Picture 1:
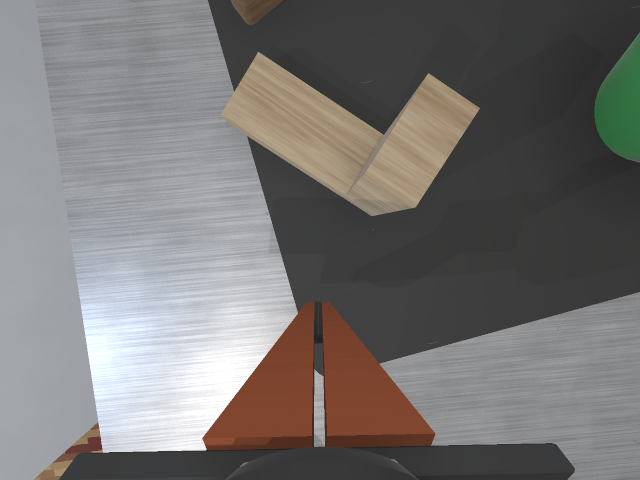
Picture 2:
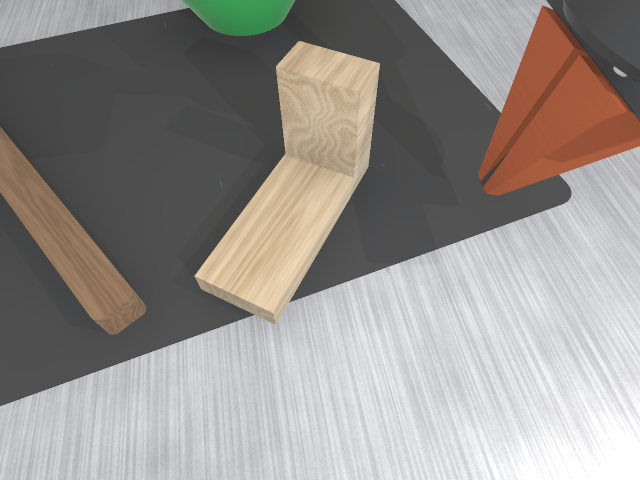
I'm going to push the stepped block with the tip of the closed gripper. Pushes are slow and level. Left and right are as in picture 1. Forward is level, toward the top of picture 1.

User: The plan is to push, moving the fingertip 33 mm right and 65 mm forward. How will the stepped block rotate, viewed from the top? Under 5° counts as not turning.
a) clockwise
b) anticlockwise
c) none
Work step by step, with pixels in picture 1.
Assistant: The push goes from [318, 305] to [379, 188].
In picture 1, it goes mostly up.
The center of mass is at [349, 148].
The push's line passes right of the center of mass.
Pushing up, right of the center of mass, turns it counterclockwise.
Answer: b
